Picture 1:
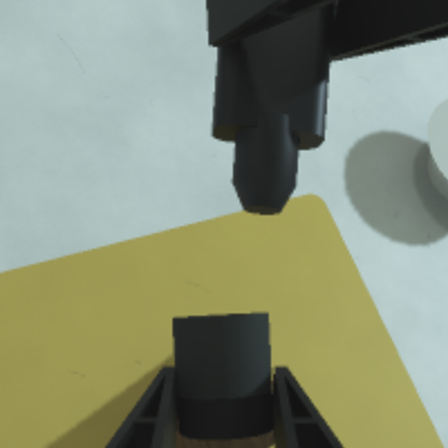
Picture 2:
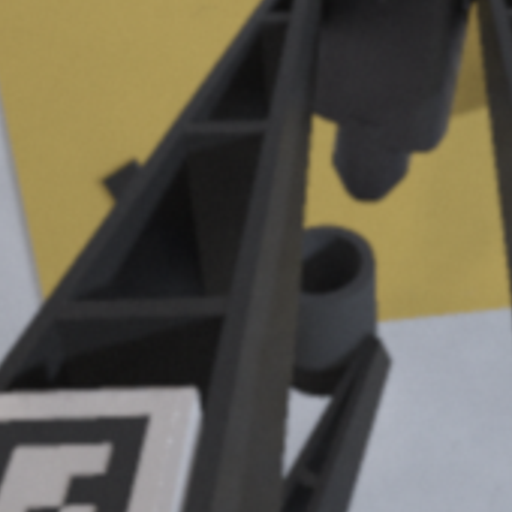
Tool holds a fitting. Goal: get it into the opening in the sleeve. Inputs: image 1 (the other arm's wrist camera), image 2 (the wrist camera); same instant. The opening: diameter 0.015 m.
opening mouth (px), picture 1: (220, 315)
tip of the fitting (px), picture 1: (262, 210)
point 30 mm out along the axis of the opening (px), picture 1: (212, 165)
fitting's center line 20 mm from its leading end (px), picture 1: (269, 112)
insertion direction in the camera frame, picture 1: [0.05, 1.00, 0.07]
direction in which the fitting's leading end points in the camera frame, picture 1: [-0.07, 1.00, -0.01]
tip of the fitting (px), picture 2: (366, 187)
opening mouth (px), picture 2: (321, 263)
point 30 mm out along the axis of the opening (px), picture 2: (312, 130)
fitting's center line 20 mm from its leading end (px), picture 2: (382, 90)
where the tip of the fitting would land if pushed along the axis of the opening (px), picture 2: (370, 278)
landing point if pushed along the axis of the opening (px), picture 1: (267, 312)
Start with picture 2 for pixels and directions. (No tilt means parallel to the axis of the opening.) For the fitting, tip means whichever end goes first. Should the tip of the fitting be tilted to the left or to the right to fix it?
The tip should be tilted to the right.
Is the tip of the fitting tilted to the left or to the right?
The tip is tilted to the left.
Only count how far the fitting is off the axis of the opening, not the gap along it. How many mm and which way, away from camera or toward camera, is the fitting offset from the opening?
4.6 mm toward the camera.
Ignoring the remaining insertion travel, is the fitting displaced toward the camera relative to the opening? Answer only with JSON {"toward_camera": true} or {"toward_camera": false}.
{"toward_camera": true}
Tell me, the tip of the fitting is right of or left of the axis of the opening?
right
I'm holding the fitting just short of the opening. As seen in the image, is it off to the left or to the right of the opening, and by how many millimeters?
To the right, 8.6 mm
